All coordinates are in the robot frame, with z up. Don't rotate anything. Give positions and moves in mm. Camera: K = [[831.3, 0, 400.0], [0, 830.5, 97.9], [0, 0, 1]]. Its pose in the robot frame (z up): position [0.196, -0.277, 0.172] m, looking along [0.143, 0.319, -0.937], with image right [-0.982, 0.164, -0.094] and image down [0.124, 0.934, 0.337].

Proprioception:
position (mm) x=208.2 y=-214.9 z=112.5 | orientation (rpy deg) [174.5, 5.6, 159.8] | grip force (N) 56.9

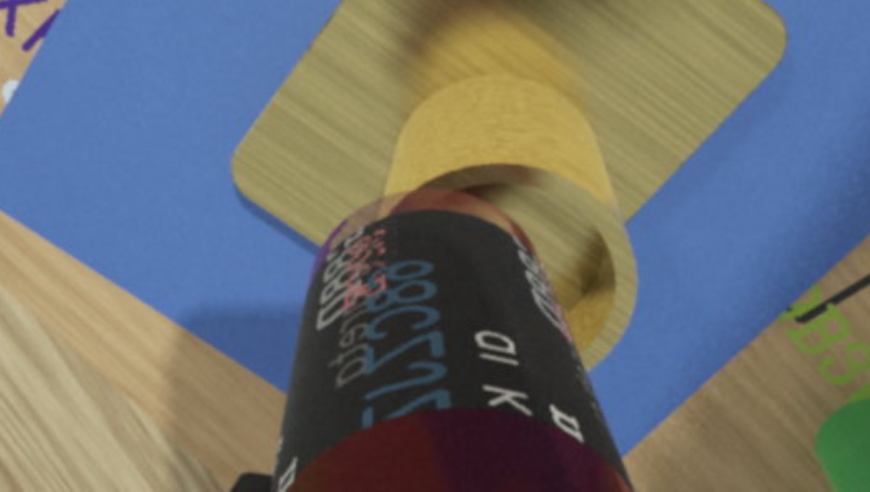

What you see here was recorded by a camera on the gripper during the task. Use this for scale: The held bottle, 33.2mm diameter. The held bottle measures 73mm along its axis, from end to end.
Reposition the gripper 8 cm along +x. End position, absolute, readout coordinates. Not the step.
x=288.2 y=-214.9 z=112.5
